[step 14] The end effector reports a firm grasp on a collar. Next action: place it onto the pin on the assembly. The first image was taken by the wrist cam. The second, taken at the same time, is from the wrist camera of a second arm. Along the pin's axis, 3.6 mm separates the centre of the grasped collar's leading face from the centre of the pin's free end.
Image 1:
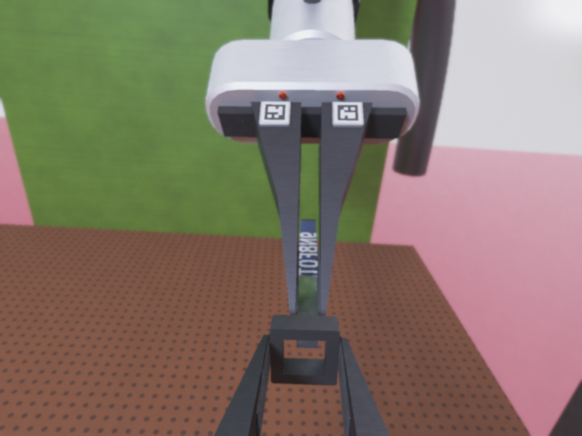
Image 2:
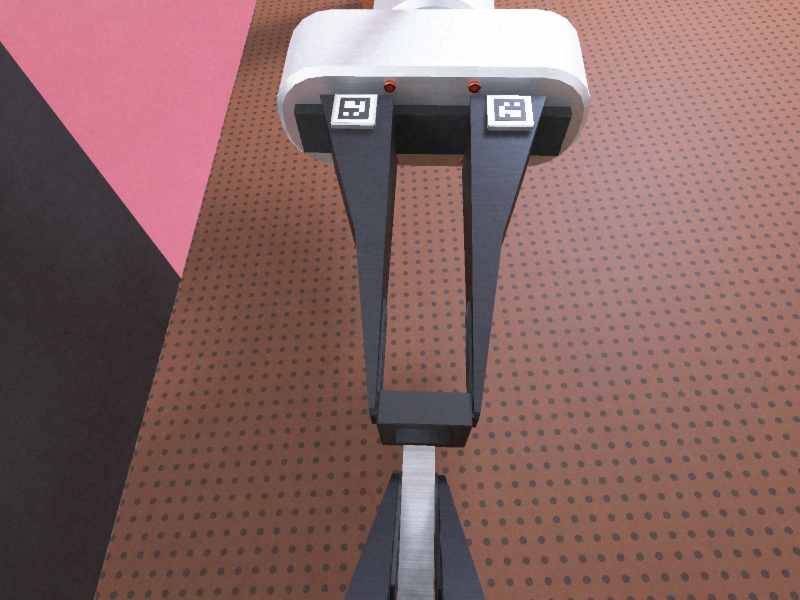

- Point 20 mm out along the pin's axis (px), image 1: (307, 372)
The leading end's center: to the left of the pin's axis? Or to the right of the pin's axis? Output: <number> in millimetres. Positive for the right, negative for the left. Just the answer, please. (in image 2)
1
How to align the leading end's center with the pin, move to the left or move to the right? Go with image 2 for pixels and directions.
Left
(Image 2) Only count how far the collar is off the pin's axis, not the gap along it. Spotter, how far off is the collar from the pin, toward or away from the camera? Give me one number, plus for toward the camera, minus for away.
+1 mm
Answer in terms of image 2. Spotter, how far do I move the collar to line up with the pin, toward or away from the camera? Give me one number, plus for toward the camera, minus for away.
-1 mm
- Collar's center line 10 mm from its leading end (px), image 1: (304, 357)
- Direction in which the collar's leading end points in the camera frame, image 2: [-0.04, 0.88, -0.47]
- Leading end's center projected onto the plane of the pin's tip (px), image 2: (423, 448)
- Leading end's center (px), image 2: (423, 436)
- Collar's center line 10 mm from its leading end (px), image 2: (424, 405)
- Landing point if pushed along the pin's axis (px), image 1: (304, 336)
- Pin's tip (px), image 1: (307, 339)
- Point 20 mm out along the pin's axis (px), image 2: (420, 387)
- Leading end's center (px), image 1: (304, 341)
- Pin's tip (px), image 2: (419, 448)
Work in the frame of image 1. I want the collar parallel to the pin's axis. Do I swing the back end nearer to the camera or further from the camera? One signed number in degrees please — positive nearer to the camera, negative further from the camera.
0
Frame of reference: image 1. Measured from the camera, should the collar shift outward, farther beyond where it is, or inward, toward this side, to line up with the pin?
Outward
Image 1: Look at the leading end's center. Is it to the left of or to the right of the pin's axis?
Left
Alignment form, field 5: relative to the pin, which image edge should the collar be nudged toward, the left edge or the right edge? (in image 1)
Right edge
